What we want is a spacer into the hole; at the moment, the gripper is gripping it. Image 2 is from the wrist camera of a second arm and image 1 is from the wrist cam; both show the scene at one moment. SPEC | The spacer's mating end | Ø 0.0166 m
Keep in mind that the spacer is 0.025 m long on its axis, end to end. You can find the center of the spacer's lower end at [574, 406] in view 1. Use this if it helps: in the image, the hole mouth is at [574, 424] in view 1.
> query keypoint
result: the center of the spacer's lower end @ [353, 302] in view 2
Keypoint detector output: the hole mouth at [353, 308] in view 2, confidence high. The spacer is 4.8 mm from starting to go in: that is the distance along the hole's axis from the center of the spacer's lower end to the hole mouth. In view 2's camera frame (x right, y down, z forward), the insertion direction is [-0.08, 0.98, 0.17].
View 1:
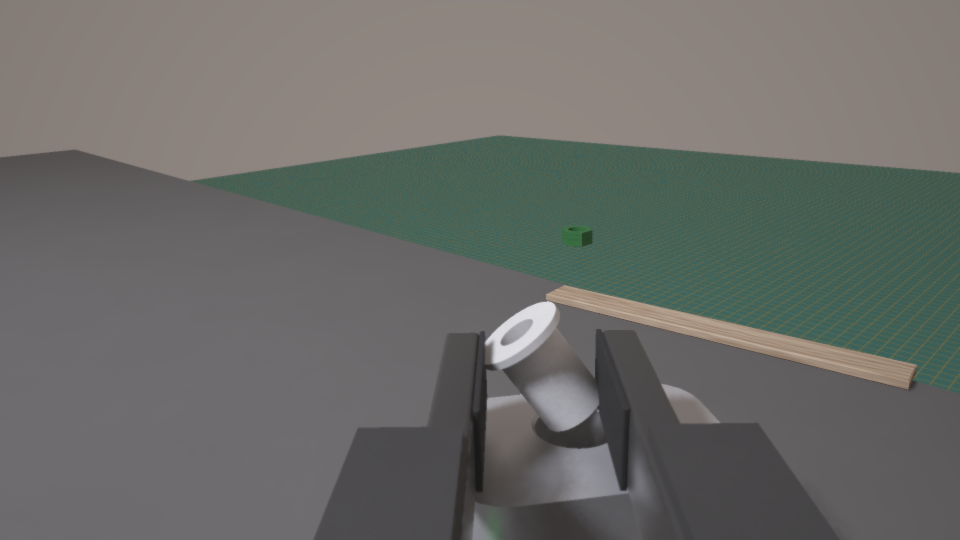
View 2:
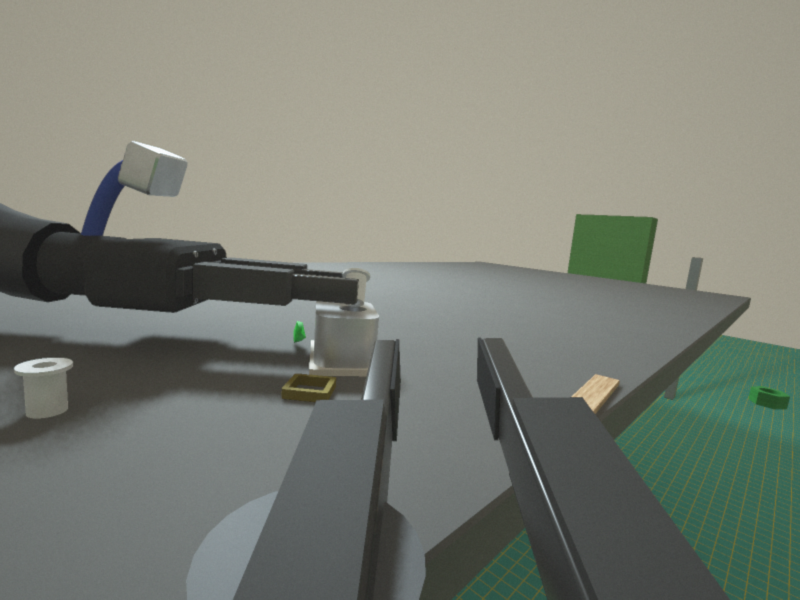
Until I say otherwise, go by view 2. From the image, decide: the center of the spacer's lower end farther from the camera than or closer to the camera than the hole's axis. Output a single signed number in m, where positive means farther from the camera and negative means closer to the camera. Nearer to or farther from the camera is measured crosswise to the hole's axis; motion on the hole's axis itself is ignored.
0.0002

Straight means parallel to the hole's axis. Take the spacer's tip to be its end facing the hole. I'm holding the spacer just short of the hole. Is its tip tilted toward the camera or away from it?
Toward the camera.

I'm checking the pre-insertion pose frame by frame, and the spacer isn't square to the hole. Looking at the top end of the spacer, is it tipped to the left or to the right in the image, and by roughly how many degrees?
To the right, about 2°

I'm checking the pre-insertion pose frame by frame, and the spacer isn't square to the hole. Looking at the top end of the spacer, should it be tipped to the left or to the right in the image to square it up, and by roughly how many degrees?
To the left, about 2°
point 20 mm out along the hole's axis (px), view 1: [575, 351]
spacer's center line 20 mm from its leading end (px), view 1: [527, 346]
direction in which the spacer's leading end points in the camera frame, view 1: [0.59, 0.77, 0.24]
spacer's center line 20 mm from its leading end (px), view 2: [356, 279]
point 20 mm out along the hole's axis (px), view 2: [354, 283]
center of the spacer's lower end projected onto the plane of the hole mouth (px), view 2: [353, 308]
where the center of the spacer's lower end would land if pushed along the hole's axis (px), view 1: [574, 423]
